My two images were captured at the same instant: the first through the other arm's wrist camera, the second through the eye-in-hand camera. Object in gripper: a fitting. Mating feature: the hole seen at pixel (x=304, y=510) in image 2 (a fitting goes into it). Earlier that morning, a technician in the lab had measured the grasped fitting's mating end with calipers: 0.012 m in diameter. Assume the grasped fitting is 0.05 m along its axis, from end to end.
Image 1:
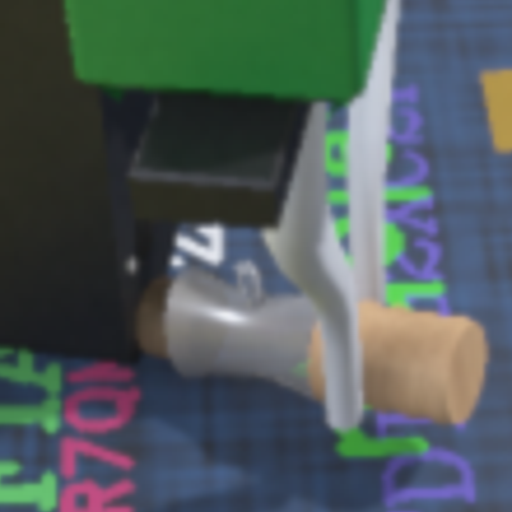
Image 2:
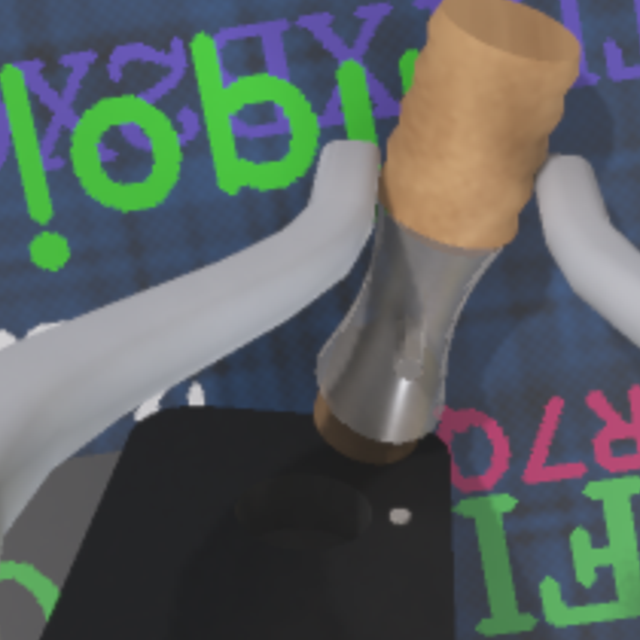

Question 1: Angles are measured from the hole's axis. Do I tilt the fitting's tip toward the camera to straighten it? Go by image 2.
Yes.
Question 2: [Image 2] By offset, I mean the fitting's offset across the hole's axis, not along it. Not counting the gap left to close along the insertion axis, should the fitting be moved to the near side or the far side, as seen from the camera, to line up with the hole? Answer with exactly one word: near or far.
near
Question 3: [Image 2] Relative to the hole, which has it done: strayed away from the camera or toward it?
away
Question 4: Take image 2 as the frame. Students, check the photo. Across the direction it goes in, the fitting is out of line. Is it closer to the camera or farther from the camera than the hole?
Farther
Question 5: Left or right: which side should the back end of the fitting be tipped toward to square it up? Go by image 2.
Left
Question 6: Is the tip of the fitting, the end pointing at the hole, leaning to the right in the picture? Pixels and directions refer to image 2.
No
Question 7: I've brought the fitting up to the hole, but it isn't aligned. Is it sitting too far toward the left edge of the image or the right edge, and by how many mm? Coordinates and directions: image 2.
The right edge, 6 mm
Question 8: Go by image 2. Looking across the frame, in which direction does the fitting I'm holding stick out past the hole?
To the right.
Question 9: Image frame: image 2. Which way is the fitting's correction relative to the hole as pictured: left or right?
Left
